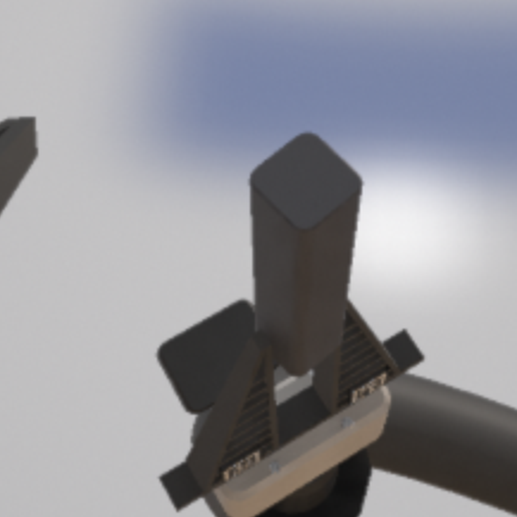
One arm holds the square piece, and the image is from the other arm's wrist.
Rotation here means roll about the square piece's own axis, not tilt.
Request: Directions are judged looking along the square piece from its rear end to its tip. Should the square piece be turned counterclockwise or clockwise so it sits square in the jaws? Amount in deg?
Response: Counterclockwise, 11 degrees
